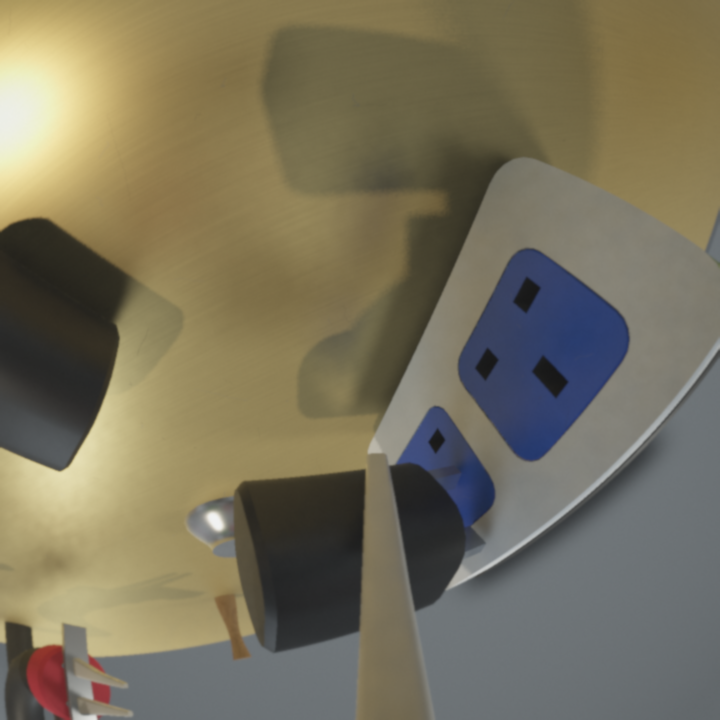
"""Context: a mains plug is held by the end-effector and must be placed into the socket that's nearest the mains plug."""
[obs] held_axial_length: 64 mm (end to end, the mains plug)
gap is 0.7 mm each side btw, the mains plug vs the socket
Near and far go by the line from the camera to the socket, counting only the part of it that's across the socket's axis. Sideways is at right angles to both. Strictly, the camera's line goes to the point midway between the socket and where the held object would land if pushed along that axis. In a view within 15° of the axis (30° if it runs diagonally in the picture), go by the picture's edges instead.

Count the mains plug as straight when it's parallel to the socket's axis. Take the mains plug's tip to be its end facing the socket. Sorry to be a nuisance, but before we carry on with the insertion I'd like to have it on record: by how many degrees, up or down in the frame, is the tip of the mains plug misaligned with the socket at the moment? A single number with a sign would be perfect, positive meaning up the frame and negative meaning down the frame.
-3°
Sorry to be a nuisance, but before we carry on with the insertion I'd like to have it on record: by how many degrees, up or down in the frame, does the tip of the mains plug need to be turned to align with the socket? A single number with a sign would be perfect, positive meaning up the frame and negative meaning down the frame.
+3°
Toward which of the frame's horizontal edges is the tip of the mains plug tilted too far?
Toward the bottom edge
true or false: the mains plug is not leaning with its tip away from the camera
false
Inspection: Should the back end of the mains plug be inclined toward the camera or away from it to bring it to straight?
The back end should be inclined 2° away from the camera.
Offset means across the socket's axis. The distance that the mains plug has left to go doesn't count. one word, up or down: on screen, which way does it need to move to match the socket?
up
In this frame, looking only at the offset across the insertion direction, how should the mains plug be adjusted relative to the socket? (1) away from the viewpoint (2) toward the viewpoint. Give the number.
1
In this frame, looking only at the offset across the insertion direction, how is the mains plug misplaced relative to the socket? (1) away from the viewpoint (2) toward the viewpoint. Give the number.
2
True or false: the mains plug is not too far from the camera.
True
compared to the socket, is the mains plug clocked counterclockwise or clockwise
counterclockwise
